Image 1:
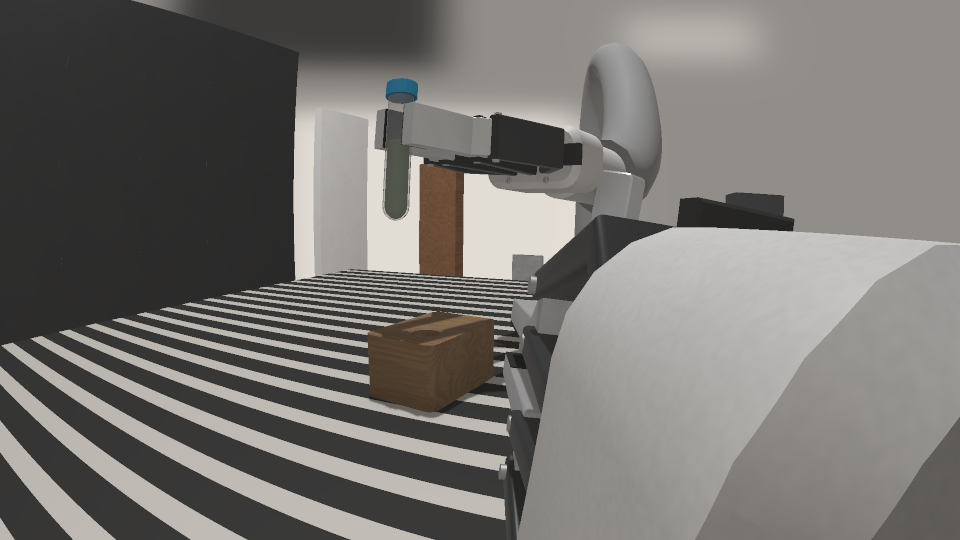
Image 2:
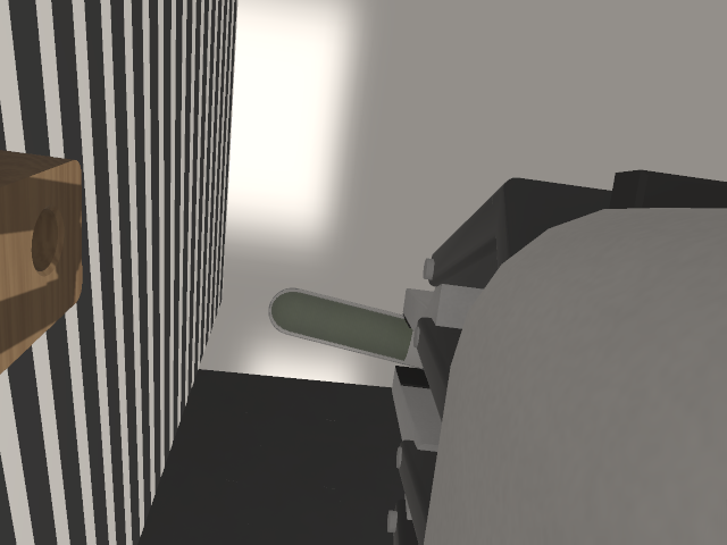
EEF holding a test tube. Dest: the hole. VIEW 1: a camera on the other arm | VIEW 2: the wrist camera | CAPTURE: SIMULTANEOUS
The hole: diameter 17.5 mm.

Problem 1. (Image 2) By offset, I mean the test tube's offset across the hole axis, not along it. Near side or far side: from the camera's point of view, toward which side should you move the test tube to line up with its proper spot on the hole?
Near side
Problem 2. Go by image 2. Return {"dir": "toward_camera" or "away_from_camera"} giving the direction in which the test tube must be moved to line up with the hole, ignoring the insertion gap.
{"dir": "toward_camera"}
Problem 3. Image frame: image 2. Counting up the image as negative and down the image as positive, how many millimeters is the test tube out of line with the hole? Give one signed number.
+11.5 mm
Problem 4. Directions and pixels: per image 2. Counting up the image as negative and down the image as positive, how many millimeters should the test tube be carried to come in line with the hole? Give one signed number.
-11.5 mm
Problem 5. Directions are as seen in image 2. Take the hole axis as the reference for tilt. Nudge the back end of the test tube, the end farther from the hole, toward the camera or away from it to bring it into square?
Away from it
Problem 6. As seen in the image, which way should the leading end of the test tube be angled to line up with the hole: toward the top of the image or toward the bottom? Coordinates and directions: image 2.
bottom
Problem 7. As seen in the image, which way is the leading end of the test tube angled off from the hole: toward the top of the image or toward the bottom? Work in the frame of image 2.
top
